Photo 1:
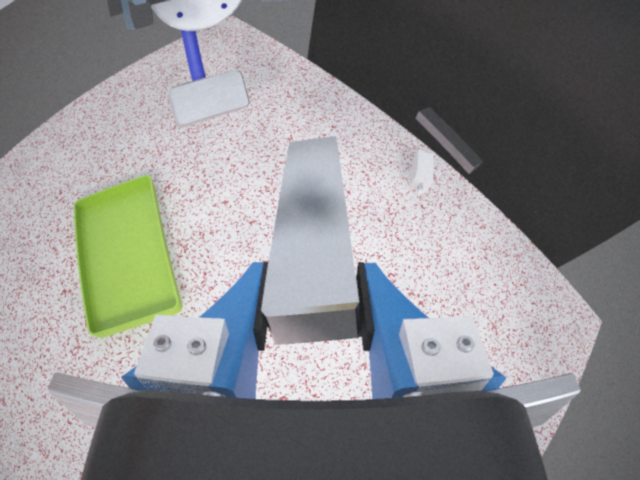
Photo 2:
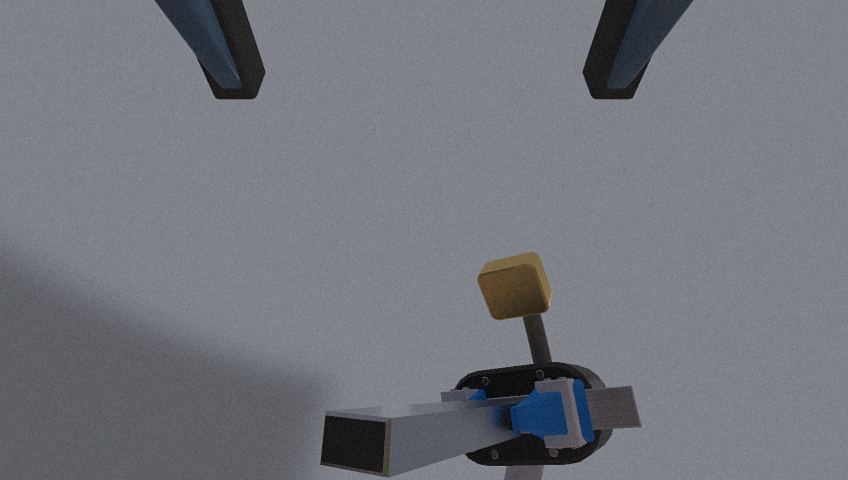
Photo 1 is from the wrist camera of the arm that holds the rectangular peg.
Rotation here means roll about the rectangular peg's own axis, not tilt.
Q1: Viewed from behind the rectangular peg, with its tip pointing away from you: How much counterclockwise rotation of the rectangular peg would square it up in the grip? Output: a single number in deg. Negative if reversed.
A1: -8
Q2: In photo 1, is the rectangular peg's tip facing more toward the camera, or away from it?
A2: Away
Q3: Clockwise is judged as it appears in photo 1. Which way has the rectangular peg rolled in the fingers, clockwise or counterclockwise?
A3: Counterclockwise
